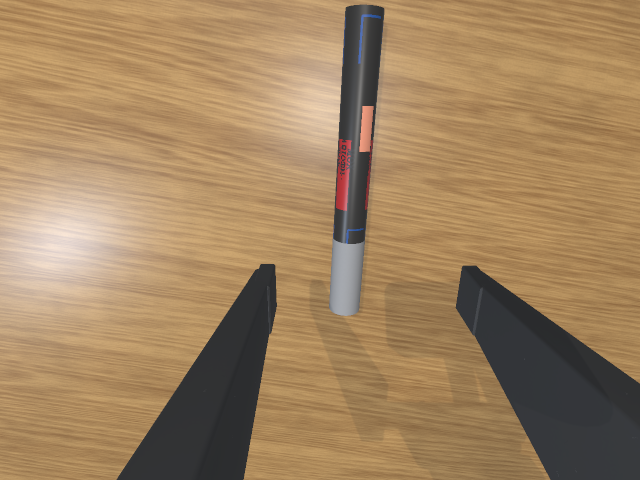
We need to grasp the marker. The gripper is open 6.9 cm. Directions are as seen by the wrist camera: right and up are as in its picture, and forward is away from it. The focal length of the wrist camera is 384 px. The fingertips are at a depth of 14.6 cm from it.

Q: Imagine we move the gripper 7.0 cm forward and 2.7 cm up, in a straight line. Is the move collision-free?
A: No

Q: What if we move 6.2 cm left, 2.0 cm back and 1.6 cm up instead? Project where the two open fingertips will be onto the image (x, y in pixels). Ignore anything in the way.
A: [79, 243] and [290, 244]

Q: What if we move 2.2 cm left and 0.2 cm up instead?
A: [218, 279] and [400, 281]

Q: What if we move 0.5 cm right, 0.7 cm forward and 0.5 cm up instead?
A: [290, 271] and [463, 272]
